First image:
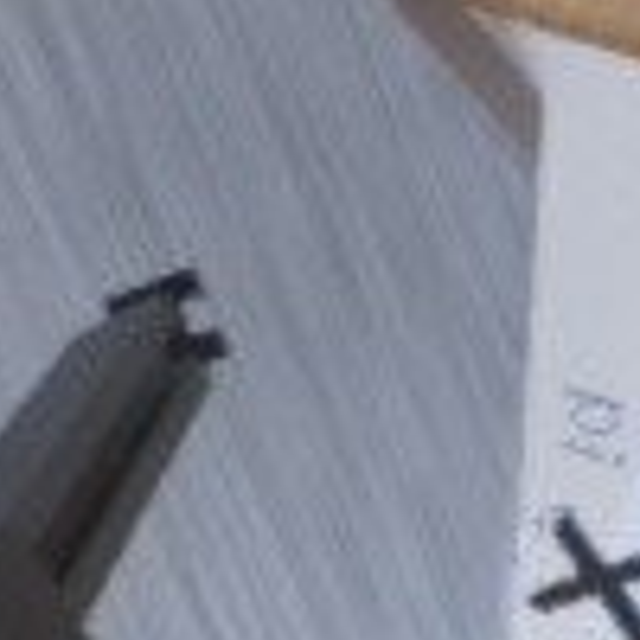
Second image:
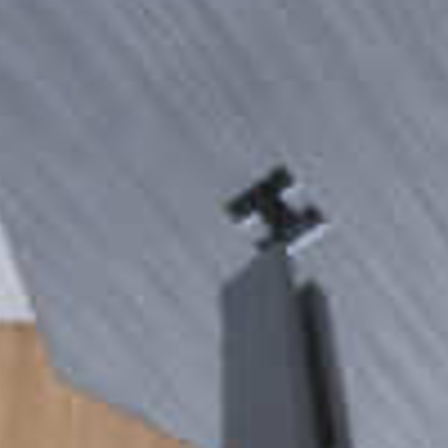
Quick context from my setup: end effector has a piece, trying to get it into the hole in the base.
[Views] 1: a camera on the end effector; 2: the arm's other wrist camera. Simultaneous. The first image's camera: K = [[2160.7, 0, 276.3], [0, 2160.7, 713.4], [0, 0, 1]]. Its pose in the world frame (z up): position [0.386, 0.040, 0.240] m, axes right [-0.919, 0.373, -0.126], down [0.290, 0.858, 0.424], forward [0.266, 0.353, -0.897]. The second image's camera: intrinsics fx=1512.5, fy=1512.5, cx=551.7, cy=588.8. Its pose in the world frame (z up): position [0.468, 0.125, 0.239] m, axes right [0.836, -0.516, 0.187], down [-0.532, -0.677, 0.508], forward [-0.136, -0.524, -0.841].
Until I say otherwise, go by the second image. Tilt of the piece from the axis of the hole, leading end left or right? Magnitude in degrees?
0.0°

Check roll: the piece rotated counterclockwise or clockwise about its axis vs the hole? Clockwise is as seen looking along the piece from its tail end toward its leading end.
Counterclockwise

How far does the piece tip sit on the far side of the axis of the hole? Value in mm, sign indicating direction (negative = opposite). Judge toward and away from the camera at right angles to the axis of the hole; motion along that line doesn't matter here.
2.9

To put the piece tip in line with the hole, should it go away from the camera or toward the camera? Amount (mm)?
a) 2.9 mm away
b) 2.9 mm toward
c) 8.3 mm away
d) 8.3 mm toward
b
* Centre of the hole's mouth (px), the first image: (165, 328)
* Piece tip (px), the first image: (144, 358)
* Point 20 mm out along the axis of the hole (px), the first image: (123, 391)
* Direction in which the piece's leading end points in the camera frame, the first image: [0.13, -0.42, 0.90]
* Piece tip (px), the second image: (273, 290)
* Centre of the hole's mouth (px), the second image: (276, 215)
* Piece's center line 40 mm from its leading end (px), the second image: (287, 437)
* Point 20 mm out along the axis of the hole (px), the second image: (282, 267)
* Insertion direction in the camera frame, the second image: [-0.19, -0.51, 0.84]
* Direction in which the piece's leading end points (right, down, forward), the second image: [-0.19, -0.51, 0.84]
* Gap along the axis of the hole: 19.4 mm
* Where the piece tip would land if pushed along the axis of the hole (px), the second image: (269, 238)
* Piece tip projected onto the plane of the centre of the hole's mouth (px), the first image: (183, 299)

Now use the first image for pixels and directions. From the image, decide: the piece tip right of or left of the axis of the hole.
Right
